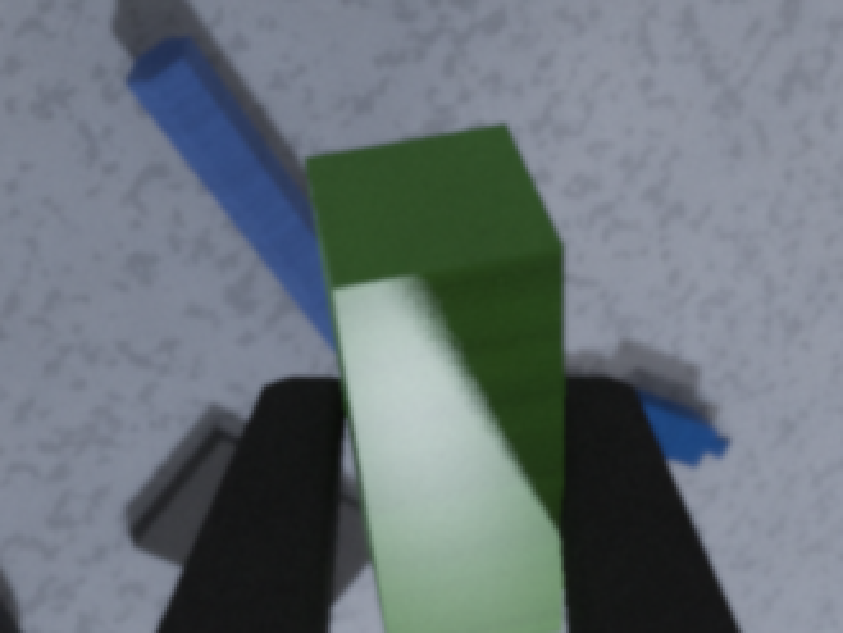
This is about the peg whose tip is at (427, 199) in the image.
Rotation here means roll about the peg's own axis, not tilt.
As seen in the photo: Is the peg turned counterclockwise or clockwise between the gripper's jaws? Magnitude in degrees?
counterclockwise, 12 degrees
